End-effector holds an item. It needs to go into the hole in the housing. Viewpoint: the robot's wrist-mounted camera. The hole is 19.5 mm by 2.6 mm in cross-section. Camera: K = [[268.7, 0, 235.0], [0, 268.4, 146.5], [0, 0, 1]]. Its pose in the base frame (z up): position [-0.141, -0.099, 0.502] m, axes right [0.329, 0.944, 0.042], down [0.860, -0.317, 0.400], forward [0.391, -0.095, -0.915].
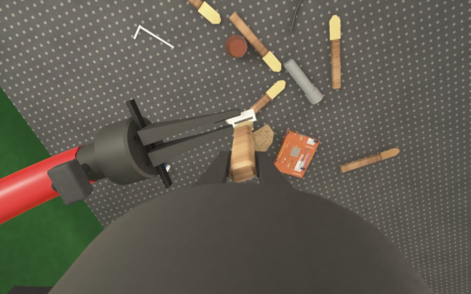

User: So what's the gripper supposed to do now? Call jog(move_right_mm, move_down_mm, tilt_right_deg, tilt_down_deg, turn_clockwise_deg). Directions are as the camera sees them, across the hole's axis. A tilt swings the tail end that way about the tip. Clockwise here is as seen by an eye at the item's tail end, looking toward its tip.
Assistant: jog(0.3, -0.2, 0, 0, 0)
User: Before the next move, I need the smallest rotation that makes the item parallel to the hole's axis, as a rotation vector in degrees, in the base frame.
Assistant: [0, 0, 0]
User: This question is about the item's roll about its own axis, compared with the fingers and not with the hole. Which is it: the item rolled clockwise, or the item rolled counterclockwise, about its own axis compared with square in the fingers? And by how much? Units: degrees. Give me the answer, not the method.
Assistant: counterclockwise, 19°
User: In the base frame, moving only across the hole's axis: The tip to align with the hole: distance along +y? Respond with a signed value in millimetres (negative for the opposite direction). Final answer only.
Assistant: 0.4
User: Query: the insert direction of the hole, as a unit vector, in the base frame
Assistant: [0.11, 0.04, -0.99]
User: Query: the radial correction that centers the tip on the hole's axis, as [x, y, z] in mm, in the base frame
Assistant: [-0.1, 0.4, 0.0]
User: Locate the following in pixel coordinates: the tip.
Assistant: (243, 122)
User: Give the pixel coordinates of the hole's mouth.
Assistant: (243, 120)
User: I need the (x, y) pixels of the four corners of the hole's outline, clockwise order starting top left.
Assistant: (234, 122), (252, 116), (253, 119), (235, 125)
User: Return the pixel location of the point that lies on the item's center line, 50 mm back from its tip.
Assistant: (243, 135)
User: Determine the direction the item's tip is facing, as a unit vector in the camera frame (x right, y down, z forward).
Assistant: [0.03, -0.31, 0.95]
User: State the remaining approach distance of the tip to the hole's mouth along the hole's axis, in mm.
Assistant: Hard to tell when looking along the axis: roughly 0 to 22 mm. A look from the side would help.
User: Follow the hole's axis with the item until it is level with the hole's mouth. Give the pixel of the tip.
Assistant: (243, 121)
